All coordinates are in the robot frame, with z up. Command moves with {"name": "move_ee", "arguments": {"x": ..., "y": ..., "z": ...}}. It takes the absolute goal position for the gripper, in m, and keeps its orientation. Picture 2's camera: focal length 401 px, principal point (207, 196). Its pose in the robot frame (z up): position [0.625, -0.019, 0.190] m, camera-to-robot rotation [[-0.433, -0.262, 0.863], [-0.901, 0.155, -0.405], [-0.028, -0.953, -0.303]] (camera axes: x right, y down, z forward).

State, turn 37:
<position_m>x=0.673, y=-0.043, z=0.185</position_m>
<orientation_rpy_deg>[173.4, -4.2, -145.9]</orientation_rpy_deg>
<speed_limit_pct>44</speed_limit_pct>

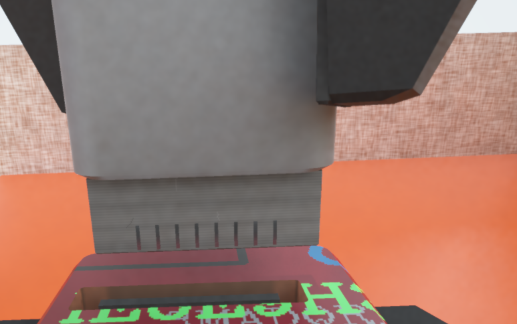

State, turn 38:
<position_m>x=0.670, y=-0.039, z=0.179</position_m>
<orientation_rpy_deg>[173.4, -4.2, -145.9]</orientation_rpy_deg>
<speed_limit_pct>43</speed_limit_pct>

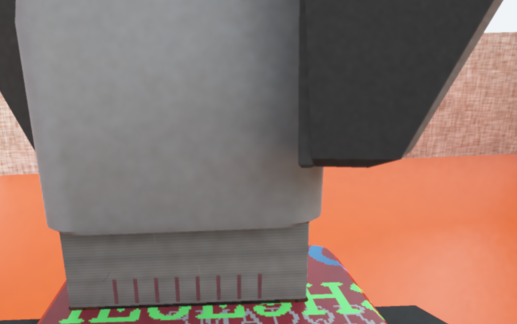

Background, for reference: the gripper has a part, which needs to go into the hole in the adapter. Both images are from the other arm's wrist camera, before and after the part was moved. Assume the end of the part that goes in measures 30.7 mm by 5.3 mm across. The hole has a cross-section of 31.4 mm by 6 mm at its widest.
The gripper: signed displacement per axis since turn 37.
x=-0.003, y=0.004, z=-0.006
